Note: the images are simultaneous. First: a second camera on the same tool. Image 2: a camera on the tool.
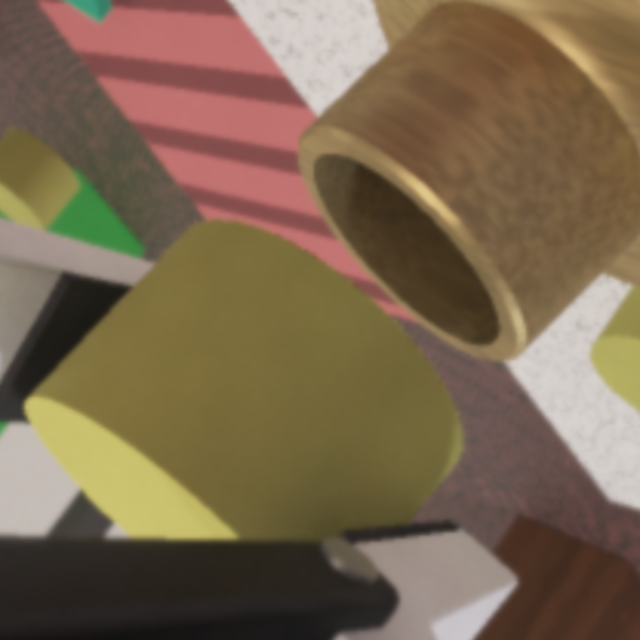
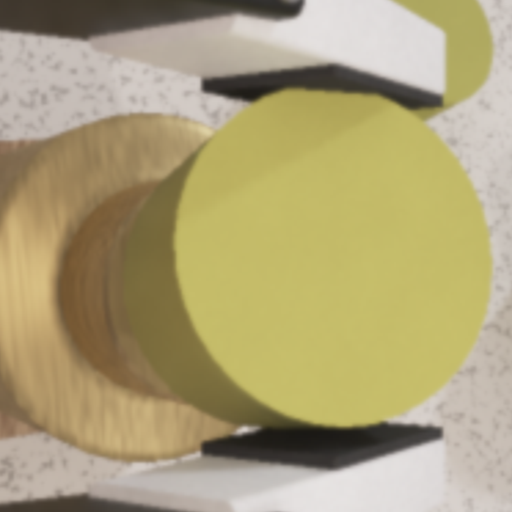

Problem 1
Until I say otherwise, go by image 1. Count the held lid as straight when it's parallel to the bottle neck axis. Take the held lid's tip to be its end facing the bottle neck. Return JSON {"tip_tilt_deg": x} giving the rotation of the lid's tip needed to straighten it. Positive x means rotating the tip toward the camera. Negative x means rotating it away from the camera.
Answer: {"tip_tilt_deg": 10}
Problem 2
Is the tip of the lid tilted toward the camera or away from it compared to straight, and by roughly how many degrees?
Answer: Away from the camera, 10°
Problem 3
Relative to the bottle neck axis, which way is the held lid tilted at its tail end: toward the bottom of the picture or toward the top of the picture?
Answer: Down
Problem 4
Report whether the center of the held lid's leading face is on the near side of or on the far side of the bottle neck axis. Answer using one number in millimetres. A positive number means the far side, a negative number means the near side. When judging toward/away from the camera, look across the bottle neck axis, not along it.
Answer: -0.4
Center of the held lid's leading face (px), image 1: (317, 351)
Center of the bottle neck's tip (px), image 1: (403, 252)
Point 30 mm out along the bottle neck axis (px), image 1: (197, 455)
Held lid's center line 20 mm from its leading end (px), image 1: (192, 496)
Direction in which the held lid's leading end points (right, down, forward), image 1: [0.63, -0.73, 0.27]
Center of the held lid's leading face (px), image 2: (266, 283)
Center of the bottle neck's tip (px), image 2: (219, 290)
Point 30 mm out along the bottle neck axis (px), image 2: (332, 295)
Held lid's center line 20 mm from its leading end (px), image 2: (329, 258)
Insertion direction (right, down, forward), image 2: [-0.53, 0.00, 0.85]
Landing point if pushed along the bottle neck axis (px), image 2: (220, 281)
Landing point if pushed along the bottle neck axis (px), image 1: (411, 259)
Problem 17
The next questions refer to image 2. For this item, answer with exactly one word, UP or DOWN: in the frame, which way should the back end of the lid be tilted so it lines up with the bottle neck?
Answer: DOWN
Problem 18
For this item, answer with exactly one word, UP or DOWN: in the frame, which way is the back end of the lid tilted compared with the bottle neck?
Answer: UP
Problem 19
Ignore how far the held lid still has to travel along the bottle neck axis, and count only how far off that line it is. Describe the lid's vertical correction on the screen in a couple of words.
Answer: Move it down
